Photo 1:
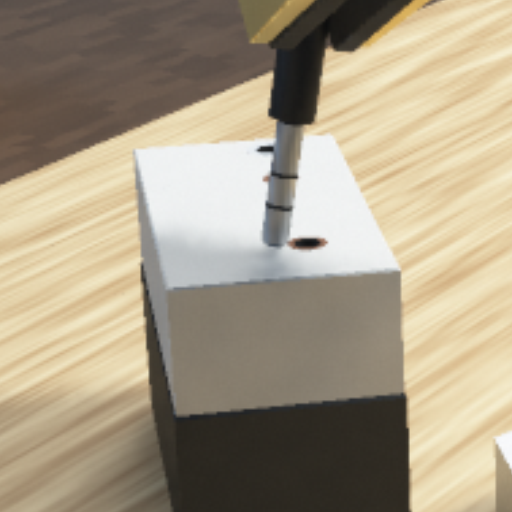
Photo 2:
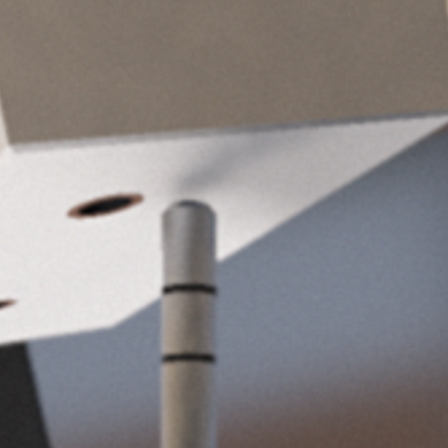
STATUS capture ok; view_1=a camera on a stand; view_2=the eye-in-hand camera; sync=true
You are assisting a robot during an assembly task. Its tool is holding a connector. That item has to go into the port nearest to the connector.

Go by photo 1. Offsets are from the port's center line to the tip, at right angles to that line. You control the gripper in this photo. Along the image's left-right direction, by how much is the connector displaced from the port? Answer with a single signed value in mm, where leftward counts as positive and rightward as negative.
+8 mm

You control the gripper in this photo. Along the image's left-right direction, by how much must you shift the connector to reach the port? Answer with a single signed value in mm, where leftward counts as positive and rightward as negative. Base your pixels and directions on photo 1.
-8 mm

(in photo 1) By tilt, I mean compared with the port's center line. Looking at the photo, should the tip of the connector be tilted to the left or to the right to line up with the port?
To the right.

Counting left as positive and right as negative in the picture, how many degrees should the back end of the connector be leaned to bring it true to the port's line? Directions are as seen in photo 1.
10.6°

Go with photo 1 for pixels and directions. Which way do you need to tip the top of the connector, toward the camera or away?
toward

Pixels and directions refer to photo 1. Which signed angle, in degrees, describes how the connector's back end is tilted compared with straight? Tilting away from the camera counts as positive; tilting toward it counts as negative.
+5.9°

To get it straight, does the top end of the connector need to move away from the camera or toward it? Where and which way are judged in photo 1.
Toward

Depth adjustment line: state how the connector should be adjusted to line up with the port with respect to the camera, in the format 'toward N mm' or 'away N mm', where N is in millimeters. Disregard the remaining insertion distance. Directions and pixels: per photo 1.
away 5 mm

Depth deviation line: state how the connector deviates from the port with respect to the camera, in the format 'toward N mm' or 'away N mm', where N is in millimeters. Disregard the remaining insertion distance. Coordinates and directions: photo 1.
toward 5 mm
